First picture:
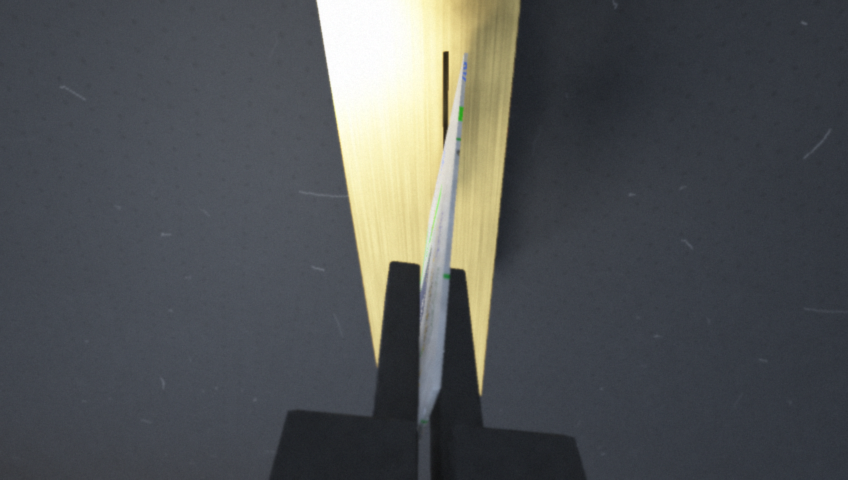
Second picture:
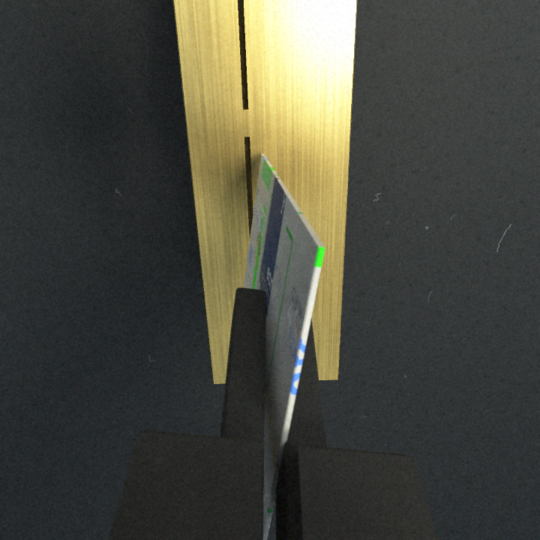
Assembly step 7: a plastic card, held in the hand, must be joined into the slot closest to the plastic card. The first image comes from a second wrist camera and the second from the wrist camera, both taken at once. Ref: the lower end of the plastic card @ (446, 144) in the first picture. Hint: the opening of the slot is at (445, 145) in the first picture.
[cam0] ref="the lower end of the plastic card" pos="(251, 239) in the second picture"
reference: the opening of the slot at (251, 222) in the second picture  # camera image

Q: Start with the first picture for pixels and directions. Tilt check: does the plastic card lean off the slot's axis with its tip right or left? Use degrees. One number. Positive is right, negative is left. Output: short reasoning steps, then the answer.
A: Tip at (446, 144)
50 mm back along its center line: (429, 285)
If it were straight, that would be at (449, 272)
The difference has a component of 20.2 px left
At about 4.87 px/mm, that's 20.2 / 4.87 = 4.1 mm
Its rear end leans asin(4.1 / 50) = 5° that way, so its tip points right
=> 5

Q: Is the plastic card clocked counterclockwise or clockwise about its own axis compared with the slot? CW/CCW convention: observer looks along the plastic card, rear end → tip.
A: Clockwise

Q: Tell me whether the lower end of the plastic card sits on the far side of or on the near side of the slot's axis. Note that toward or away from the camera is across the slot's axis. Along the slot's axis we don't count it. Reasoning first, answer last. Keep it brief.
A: The first picture: tip at (446, 144), slot at (445, 145)
The second picture: tip at (251, 239), slot at (251, 222)
Let g be the gap along the axis, d the offset away from the first picture's camera, and s the offset to the right in the first picture
s ≈ 0.2 mm
In the first picture it looks -0.1 mm out along the axis: 0.51 g + 0.86 d = -0.1
In the second picture it looks 5.3 mm out along the axis: 0.35 g - 0.93 d + 0.1 s = 5.3
Solving: g = 5.7 mm, d = -3.5 mm
=> Near side

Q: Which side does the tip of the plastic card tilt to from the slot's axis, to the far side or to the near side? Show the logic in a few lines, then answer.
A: Tip at (446, 144)
50 mm back along its center line: (429, 285)
If it were straight, that would be at (449, 272)
The difference has a component of 12.8 px to the far side
At about 3.36 px/mm, that's 12.8 / 3.36 = 3.8 mm
Its rear end leans asin(3.8 / 50) = 4° that way, so its tip points to the near side
=> Near side
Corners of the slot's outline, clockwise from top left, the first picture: (442, 54), (449, 53), (447, 215), (442, 215)
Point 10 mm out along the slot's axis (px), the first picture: (445, 163)
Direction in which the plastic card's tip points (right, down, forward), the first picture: [0.10, -0.72, 0.68]
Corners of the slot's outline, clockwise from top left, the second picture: (244, 139), (249, 139), (256, 294), (252, 294)
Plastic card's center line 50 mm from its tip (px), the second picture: (265, 310)
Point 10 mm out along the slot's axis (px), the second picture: (250, 234)
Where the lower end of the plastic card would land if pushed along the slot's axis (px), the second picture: (251, 233)
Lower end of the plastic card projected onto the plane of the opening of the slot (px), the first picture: (445, 134)

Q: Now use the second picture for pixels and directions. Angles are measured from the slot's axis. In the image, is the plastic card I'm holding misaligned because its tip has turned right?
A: No

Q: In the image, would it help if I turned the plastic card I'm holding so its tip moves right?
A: Yes
